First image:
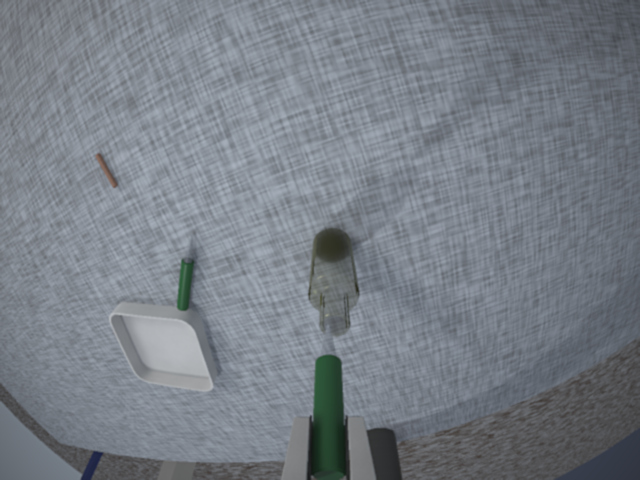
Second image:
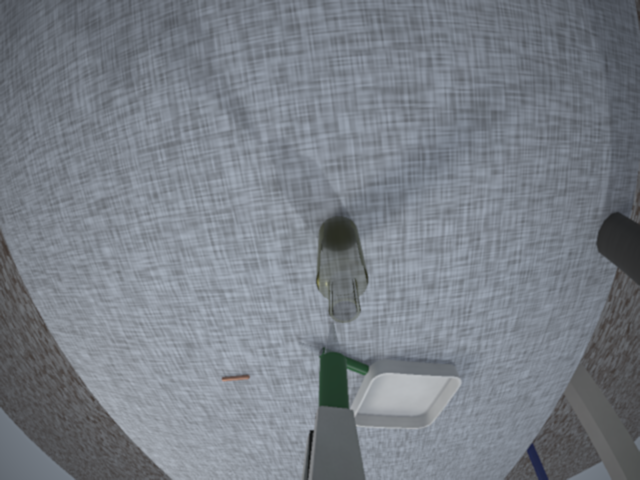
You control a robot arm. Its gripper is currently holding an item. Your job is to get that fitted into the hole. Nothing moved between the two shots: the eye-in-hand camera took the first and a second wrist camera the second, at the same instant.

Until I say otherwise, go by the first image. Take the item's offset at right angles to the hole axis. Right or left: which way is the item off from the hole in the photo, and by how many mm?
Left, 3.8 mm
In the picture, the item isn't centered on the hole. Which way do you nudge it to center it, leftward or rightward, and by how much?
Rightward, 3.8 mm
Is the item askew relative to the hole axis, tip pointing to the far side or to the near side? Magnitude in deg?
0 degrees
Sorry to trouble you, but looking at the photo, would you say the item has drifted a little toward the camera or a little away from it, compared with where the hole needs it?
toward
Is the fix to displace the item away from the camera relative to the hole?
Yes
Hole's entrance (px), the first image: (334,325)
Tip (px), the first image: (328,326)
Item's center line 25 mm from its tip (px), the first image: (328,358)
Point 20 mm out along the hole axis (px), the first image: (335,349)
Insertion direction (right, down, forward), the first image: [0.01, -0.42, 0.91]
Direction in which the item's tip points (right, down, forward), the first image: [0.01, -0.42, 0.91]
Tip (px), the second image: (332,323)
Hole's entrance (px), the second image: (344,311)
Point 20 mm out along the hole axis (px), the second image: (346,334)
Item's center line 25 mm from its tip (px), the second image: (332,355)
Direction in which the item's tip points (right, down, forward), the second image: [0.01, -0.42, 0.91]
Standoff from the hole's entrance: 8.4 mm
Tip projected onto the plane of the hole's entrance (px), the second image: (332,314)
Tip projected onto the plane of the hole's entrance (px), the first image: (328,317)
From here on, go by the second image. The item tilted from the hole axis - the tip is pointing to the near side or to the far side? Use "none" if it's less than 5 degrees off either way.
none
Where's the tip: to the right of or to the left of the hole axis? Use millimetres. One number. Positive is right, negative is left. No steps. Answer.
-7.4
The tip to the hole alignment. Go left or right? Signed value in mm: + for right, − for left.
+7.4
